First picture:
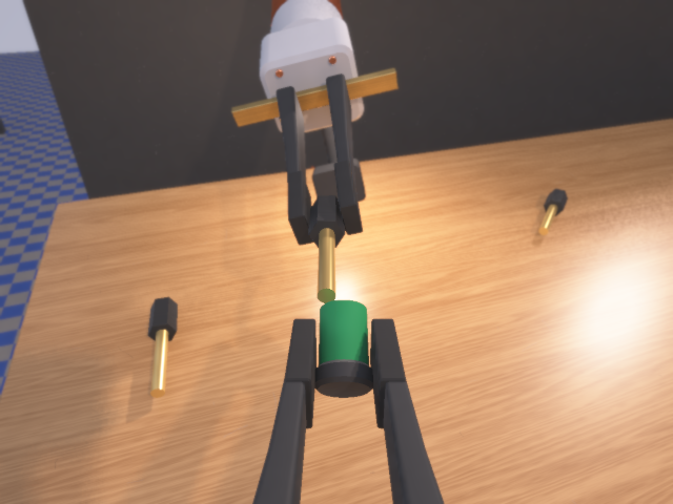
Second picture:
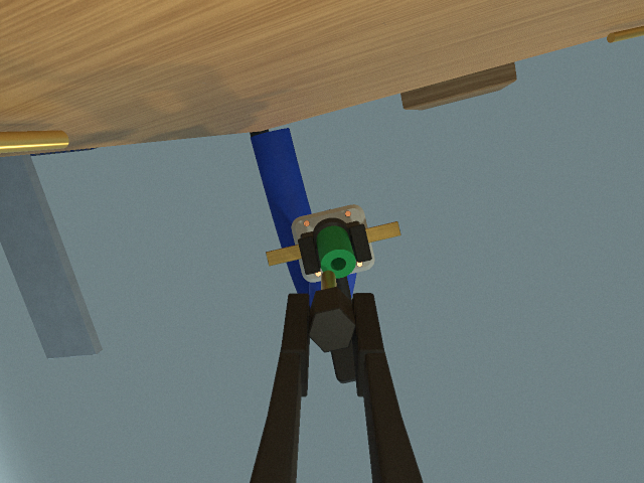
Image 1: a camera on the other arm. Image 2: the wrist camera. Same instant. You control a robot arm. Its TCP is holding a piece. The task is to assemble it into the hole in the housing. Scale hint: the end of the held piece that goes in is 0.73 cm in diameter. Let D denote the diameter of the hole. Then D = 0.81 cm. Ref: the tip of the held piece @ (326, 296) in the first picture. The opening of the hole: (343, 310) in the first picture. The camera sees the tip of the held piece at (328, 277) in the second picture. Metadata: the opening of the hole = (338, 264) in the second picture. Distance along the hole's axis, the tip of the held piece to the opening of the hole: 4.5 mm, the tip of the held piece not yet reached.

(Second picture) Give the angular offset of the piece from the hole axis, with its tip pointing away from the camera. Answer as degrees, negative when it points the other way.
+24
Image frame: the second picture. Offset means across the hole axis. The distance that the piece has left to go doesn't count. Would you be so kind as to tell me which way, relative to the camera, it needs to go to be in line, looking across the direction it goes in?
Toward the camera
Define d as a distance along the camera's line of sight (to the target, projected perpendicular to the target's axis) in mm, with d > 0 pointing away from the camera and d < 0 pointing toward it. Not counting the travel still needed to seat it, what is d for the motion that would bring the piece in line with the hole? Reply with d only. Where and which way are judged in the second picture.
-3
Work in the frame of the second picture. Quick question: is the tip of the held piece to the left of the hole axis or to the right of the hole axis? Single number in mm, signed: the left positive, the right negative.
+6
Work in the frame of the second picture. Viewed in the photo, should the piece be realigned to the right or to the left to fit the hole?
Right
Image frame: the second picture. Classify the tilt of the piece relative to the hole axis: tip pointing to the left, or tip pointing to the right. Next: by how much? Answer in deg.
1° right
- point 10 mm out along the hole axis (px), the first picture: (343, 287)
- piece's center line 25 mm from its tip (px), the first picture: (326, 260)
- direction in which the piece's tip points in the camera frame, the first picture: [0.01, 0.54, -0.84]
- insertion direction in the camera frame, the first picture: [0.00, 0.83, -0.55]
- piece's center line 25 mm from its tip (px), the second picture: (329, 291)
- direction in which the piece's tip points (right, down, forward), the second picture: [0.00, -0.17, 0.99]
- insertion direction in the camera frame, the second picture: [-0.11, -0.54, 0.84]
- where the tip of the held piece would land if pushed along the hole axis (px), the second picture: (327, 271)
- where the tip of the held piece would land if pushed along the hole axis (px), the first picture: (326, 306)
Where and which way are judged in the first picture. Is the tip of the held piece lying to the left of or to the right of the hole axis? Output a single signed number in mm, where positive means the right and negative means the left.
-7
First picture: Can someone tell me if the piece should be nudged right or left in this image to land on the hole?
It should be nudged right.
